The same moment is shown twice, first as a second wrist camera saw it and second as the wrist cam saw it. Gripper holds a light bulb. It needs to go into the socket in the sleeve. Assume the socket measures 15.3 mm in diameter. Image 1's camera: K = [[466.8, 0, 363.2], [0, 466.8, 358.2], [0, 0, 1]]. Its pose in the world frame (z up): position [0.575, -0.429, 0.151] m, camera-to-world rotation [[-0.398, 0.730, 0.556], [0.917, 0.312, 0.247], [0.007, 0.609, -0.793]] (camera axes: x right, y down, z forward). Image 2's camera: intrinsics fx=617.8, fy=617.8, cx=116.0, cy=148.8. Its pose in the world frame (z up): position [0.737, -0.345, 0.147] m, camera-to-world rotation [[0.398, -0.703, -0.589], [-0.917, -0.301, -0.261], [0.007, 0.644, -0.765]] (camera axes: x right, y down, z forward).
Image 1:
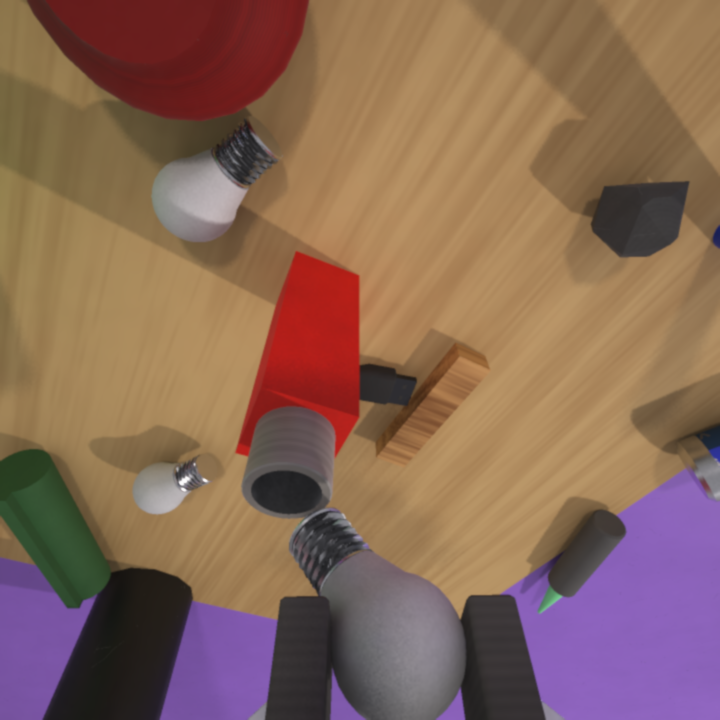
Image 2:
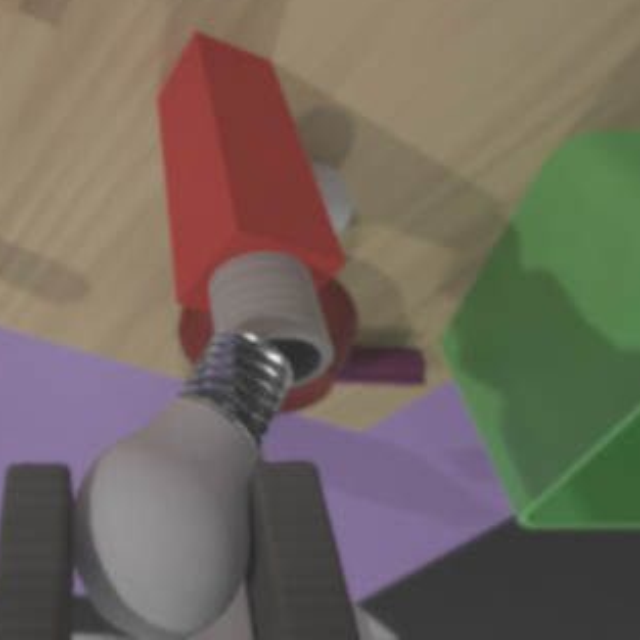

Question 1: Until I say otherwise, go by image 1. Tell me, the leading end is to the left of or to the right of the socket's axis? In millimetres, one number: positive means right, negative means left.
7.1
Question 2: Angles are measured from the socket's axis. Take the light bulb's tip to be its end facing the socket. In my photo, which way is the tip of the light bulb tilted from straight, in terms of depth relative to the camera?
Away from the camera
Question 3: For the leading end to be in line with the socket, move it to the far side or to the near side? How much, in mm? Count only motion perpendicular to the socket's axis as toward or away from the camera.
near side, 7.4 mm
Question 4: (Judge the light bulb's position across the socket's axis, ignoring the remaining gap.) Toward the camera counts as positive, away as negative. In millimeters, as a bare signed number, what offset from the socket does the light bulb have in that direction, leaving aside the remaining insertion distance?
-7.4
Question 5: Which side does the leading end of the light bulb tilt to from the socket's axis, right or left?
left
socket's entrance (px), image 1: [286, 493]
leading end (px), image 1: [315, 530]
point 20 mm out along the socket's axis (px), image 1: [273, 585]
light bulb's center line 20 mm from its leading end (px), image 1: [367, 603]
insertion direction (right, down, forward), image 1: [-0.01, -0.61, 0.79]
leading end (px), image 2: [253, 356]
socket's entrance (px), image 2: [276, 362]
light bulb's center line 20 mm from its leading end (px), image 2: [192, 466]
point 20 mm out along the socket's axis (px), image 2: [304, 484]
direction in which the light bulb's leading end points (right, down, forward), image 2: [0.56, -0.59, 0.58]
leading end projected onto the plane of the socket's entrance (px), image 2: [249, 335]
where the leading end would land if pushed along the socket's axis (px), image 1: [316, 515]
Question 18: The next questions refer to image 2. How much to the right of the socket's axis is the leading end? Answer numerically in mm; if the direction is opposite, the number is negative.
-3.6
